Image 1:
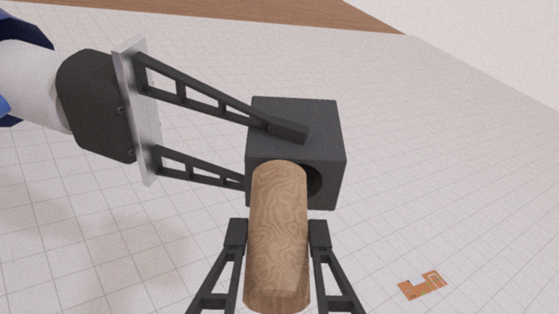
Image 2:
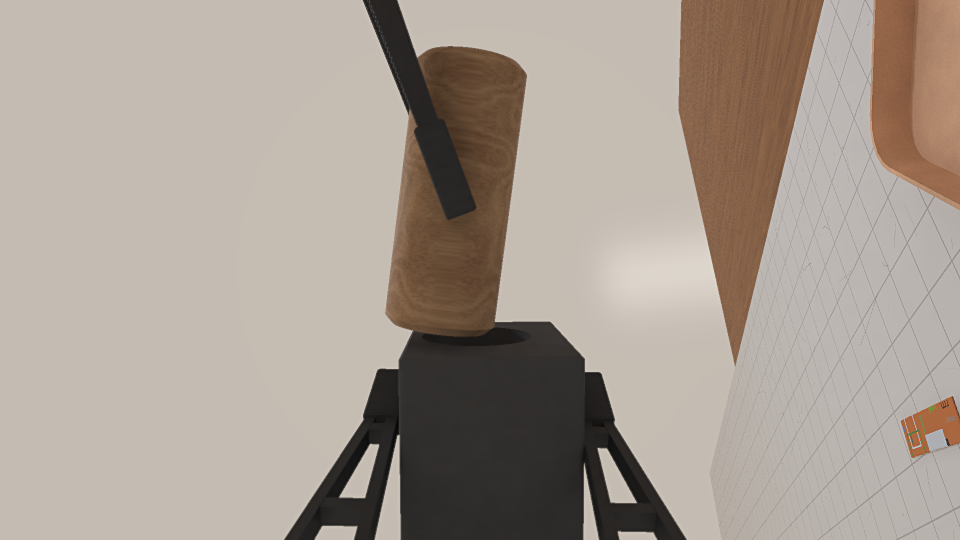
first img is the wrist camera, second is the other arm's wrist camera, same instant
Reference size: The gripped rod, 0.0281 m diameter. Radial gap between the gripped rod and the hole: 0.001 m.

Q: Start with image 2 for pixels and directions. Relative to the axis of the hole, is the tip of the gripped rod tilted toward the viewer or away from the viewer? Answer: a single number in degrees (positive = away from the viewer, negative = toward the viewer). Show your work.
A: If it were straight, the gripped rod would be seen about 81° from end-on
It's seen about 81° from end-on
Its rear end leans 81 - 81 = 0°
=> 0
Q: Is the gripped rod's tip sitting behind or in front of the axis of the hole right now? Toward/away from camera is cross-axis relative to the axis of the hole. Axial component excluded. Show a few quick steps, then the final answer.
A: Image 2: tip at (439, 326), hole at (477, 335)
Image 1: tip at (279, 174), hole at (295, 182)
Let g be the gap along the axis, d the offset away from image 2's camera, and s the offset to the right in image 2
s ≈ -10.0 mm
In image 2 it looks 2.3 mm out along the axis: 0.99 g + 0.17 d + 0.01 s = 2.3
In image 1 it looks -8.6 mm across the axis (right is positive): 1.0 d - 0.09 s = -8.6
Solving: g = 4.1 mm, d = -9.5 mm
=> In front
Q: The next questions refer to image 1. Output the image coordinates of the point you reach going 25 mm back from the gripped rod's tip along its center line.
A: (278, 215)
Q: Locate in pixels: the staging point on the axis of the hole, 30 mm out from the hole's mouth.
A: (297, 226)
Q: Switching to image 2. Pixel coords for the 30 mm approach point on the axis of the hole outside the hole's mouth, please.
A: (476, 225)
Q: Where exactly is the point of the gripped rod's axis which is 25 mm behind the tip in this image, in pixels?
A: (451, 230)
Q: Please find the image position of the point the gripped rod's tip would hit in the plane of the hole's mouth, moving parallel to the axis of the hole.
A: (439, 342)
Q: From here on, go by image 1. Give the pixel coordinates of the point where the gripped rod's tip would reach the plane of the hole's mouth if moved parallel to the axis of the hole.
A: (279, 168)
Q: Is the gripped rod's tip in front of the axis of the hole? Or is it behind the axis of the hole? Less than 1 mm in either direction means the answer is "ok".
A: In front
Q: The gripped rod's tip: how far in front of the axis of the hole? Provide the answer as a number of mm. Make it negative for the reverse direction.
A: 10.6
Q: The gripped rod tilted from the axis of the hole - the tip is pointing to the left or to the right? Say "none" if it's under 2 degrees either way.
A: none
